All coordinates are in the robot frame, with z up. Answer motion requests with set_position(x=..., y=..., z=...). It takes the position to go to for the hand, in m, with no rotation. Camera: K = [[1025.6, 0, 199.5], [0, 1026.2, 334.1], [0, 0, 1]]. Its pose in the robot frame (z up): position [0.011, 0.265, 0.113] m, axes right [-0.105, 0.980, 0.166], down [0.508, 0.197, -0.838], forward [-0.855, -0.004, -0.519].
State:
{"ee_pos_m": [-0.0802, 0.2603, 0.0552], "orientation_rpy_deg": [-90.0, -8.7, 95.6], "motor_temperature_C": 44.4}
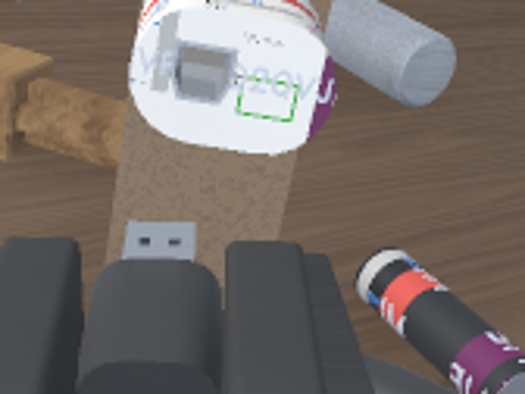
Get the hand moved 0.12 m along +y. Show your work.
Now at [-0.0802, 0.2603, 0.0552]
Move by [0.0000, 0.1200, 0.0000]
x: -0.0802 + 0.0000 = -0.0802
y: 0.2603 + 0.1200 = 0.3803
z: 0.0552 + 0.0000 = 0.0552
Answer: set_position(x=-0.0802, y=0.3803, z=0.0552)
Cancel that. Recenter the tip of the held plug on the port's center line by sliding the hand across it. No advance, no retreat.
set_position(x=-0.0805, y=0.2636, z=0.0630)
